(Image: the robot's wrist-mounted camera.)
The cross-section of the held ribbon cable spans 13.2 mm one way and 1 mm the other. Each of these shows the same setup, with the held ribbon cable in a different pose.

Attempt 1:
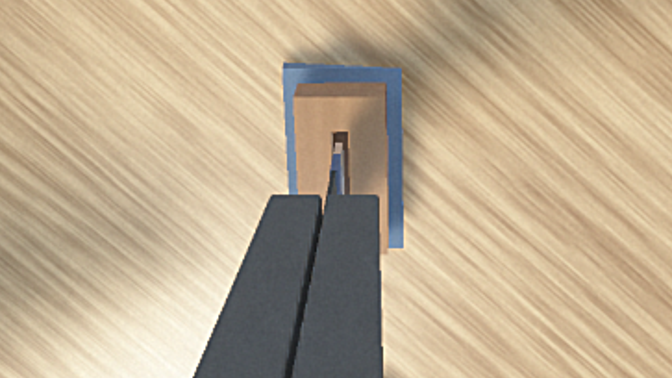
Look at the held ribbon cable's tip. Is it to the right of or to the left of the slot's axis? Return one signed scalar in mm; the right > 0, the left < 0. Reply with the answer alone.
0.0
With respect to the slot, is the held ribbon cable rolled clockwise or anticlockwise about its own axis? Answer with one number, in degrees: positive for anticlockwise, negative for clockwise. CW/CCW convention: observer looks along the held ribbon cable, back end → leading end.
0
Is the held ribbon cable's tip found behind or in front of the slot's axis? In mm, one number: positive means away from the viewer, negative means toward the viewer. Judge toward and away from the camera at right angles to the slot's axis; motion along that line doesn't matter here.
0.0
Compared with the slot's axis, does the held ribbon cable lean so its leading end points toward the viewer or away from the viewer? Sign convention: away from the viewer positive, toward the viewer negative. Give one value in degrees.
0
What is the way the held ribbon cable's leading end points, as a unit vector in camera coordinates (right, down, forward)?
[0.00, -0.36, 0.93]

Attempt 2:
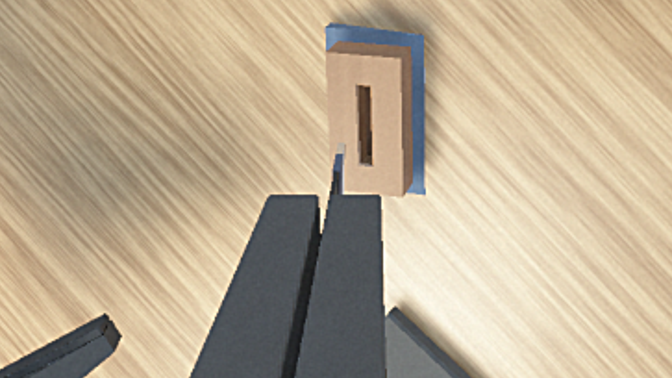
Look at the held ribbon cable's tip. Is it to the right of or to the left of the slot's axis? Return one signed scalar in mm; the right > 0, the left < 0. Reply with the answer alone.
+5.6
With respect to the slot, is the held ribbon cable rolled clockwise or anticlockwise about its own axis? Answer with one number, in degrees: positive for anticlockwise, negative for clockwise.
-3
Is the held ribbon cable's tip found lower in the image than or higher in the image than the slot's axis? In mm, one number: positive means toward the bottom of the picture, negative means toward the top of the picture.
-2.4
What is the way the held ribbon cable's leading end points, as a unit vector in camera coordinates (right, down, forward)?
[0.00, -0.36, 0.93]
